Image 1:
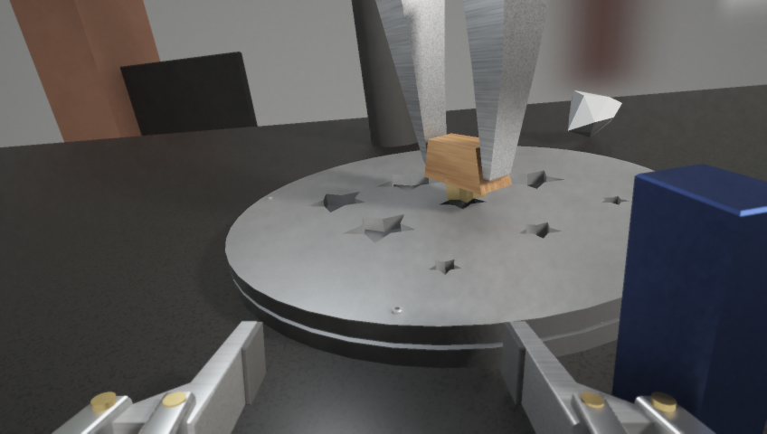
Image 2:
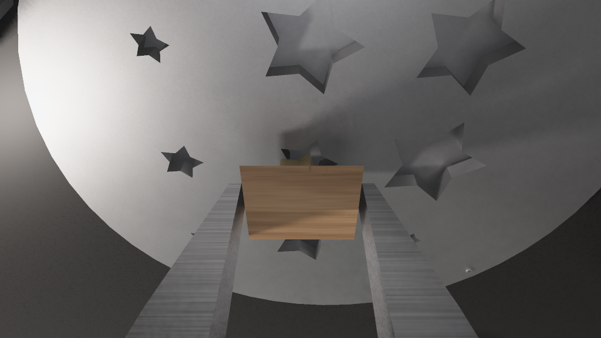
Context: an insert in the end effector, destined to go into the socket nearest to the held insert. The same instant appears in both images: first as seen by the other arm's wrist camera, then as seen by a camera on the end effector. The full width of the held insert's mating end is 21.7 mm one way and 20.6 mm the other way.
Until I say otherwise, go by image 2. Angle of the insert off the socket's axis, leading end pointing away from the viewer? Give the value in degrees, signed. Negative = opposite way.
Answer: 1
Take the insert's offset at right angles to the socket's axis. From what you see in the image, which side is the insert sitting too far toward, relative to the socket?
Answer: The left
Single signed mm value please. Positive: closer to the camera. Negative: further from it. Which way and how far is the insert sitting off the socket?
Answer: -1.3
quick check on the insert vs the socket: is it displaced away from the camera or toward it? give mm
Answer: away from the camera, 1.3 mm
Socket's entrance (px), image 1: (462, 200)
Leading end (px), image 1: (466, 196)
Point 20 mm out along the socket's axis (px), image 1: (460, 167)
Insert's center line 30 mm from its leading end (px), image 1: (462, 144)
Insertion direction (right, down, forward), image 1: [0.11, 0.92, 0.36]
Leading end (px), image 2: (301, 169)
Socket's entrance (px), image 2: (306, 163)
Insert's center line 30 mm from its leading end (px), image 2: (301, 220)
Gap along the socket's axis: 2.9 mm
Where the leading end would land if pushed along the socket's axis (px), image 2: (301, 165)
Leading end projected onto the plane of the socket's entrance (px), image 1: (466, 201)
